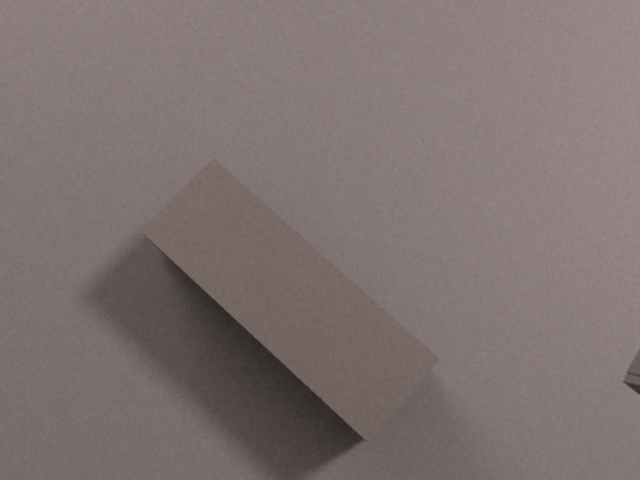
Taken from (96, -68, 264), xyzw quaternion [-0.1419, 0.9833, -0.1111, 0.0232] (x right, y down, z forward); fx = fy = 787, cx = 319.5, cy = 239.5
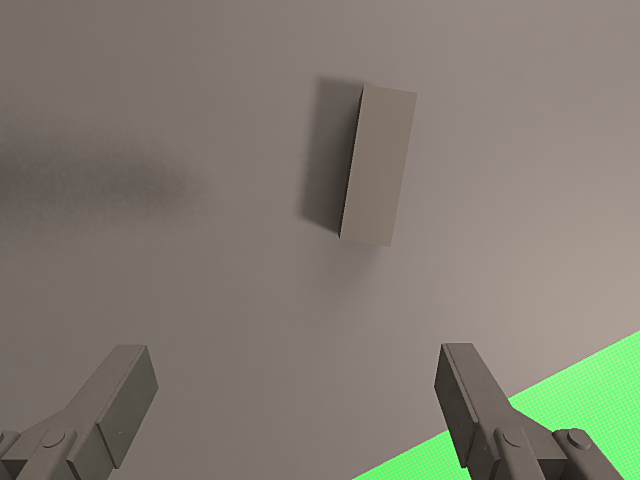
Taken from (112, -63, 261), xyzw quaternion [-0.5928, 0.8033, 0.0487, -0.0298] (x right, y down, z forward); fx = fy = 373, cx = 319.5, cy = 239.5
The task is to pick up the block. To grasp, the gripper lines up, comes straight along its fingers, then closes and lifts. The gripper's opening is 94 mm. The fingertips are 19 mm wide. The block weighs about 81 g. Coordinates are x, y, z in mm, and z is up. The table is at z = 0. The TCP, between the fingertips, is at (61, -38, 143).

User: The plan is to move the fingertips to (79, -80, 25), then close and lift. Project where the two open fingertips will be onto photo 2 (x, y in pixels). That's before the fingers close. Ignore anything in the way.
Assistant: (290, 239) and (438, 238)

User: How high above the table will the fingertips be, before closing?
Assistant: 25 mm

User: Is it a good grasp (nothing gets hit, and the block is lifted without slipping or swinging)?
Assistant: Yes.

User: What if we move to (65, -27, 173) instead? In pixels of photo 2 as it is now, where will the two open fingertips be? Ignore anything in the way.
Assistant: (53, 418) and (427, 417)

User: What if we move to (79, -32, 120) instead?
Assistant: (150, 304) and (392, 302)
